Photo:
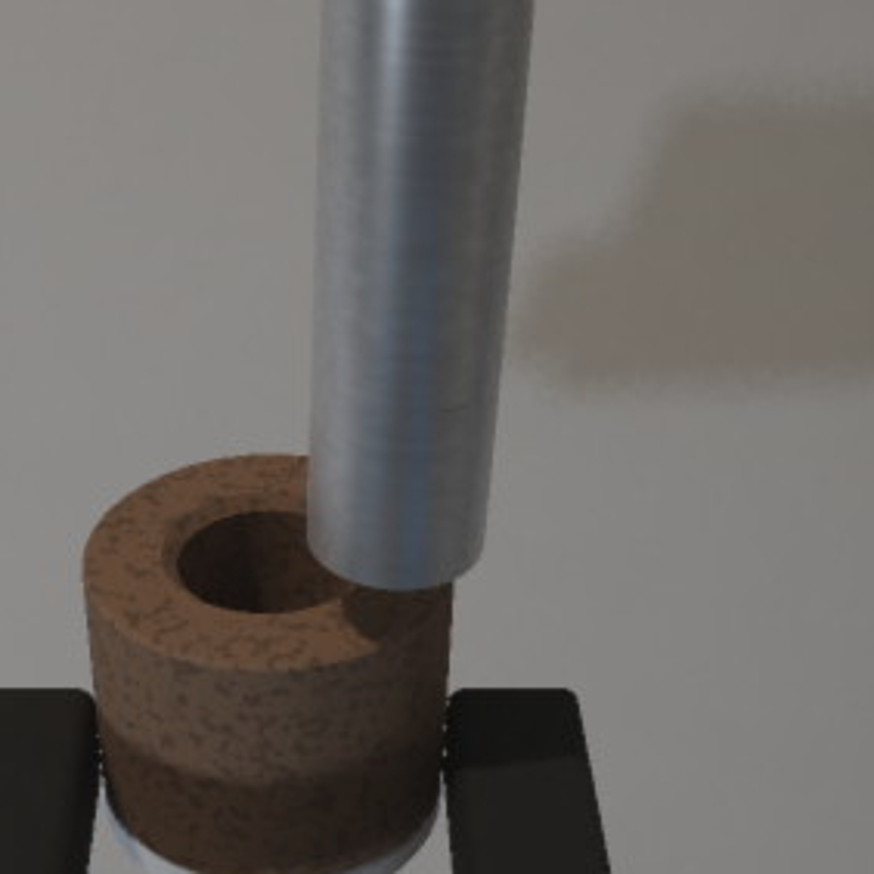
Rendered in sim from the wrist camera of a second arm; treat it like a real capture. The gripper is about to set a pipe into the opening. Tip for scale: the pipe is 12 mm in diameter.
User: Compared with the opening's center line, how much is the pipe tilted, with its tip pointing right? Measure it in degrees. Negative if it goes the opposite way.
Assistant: -1
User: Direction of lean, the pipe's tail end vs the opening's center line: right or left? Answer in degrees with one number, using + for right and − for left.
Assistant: 1
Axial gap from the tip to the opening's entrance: 6.0 mm
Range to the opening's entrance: 12.8 cm
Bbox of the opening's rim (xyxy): [175, 499, 360, 604]
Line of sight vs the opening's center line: 55°
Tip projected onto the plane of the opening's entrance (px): (393, 607)
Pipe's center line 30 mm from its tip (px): (420, 119)
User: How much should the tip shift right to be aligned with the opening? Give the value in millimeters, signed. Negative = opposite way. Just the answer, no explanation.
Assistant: -8.8
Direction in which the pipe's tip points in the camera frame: [-0.02, 0.73, 0.69]
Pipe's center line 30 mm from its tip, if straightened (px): (407, 113)
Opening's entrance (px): (268, 549)
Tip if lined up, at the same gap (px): (266, 479)
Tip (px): (395, 535)
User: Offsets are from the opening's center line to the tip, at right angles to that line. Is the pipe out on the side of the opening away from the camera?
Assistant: No
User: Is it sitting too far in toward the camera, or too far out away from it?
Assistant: Too far in toward the camera
